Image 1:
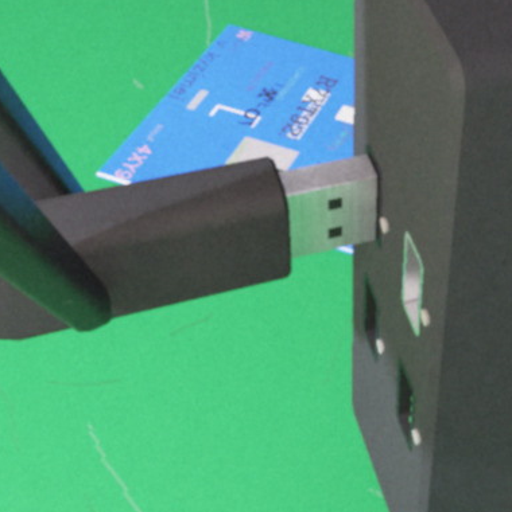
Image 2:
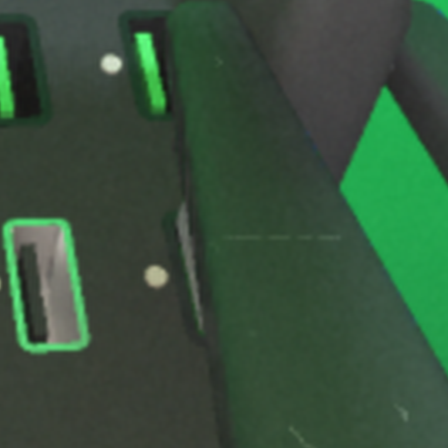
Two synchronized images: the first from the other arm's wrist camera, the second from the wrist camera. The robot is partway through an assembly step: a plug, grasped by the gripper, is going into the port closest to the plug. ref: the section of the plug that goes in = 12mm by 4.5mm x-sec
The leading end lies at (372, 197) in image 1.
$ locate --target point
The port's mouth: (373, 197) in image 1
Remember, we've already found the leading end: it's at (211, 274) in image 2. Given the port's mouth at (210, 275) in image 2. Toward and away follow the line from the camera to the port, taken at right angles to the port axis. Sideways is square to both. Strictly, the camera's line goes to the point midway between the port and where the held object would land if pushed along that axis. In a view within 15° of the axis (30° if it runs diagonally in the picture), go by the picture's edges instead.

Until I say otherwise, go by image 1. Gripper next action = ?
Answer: It's lined up and straight, so slide it straight in.
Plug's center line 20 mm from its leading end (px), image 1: (218, 230)
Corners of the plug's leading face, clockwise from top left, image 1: (368, 152), (378, 175), (376, 240), (366, 217)
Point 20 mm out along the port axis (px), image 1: (220, 230)
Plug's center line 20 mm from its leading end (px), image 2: (255, 150)
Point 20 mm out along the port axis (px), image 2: (255, 151)
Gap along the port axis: 0.2 mm
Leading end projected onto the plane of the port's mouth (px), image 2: (210, 275)
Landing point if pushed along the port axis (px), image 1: (373, 197)
